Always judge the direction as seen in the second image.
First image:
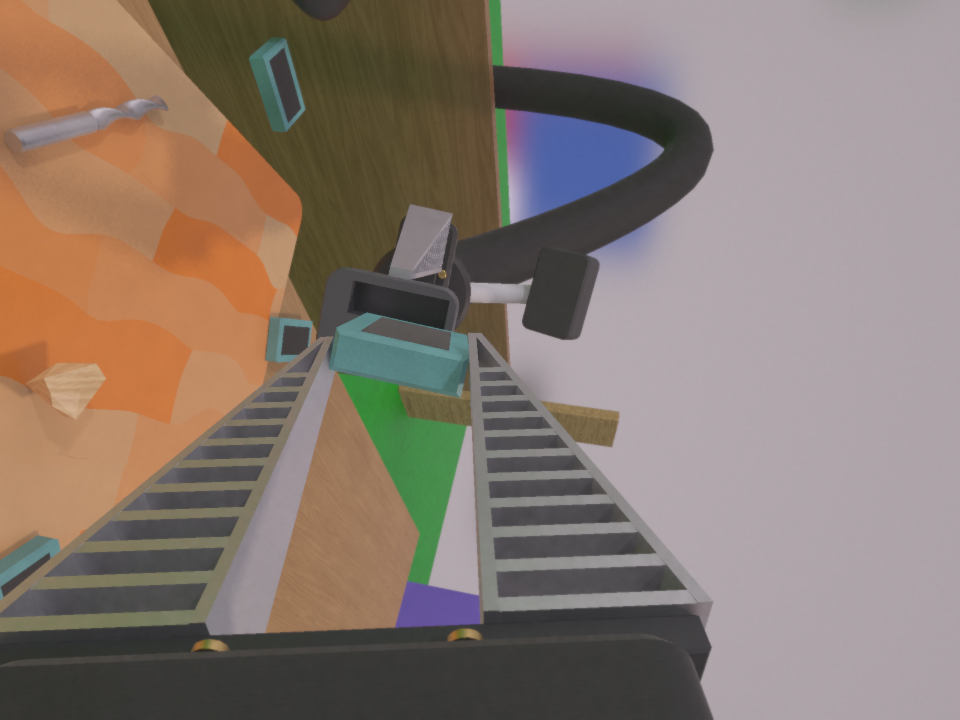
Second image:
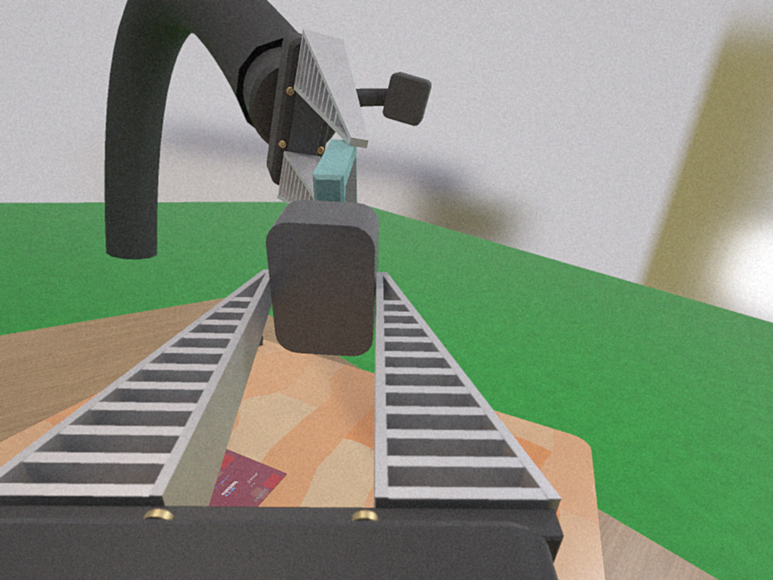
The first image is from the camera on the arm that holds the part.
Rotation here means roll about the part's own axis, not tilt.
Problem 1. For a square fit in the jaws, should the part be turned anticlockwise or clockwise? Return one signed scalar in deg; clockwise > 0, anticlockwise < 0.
14.2
